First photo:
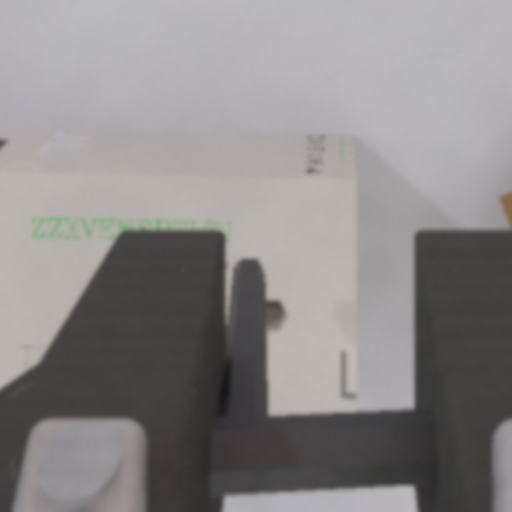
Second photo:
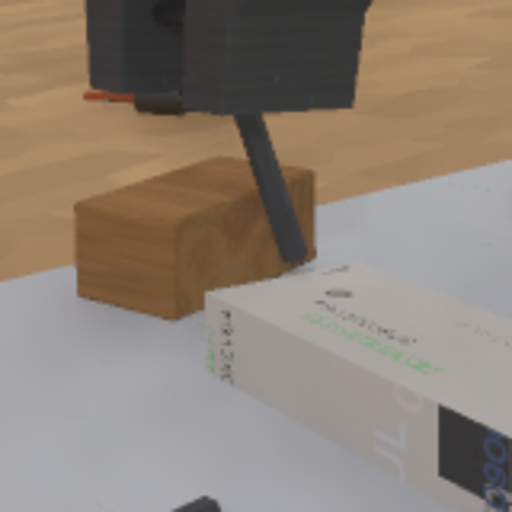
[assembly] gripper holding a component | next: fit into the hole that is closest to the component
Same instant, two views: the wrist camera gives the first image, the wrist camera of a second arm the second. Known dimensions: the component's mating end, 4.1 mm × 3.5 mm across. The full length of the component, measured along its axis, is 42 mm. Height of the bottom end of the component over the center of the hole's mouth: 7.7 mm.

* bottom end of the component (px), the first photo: (249, 274)
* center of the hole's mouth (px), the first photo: (271, 315)
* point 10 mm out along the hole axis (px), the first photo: (262, 374)
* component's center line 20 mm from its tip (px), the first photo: (246, 341)
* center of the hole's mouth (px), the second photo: (339, 293)
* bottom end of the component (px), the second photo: (295, 258)
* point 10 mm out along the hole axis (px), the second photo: (339, 231)
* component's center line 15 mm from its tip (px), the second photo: (265, 167)
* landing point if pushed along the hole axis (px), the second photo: (296, 307)
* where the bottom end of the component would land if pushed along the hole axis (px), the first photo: (256, 236)

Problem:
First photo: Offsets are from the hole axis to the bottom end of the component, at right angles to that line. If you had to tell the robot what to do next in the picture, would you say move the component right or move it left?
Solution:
I'd say move it right.

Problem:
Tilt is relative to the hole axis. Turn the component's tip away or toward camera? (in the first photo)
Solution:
toward

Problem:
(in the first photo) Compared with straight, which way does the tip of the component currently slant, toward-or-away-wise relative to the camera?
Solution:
Away from the camera

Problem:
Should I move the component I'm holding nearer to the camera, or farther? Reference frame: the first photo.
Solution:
I should move it farther.

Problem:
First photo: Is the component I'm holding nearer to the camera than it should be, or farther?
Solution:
It's nearer than it should be.

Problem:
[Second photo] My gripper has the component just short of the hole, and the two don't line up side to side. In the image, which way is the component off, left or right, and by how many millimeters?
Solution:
Left, 6.4 mm

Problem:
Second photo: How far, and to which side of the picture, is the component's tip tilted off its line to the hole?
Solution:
16.6° to the right

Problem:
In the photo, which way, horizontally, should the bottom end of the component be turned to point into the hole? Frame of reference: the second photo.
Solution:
Left

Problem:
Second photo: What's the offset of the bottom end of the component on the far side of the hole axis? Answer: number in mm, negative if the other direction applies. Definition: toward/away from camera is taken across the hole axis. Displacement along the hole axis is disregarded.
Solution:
-7.6

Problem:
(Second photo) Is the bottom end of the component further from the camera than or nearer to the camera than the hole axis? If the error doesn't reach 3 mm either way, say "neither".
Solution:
nearer
